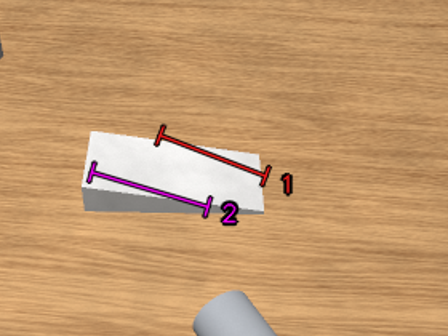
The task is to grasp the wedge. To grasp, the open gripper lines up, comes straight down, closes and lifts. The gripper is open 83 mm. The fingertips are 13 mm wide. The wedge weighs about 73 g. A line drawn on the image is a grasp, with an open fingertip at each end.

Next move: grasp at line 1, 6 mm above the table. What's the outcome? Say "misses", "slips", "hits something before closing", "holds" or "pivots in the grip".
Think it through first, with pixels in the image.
Open fingertips: (160, 135) and (265, 176)
Way in: clear.
The fingers overlap it by 6 mm from their tips.
They meet a corner or a slope.
That's too steep for friction to hold.
Answer: slips
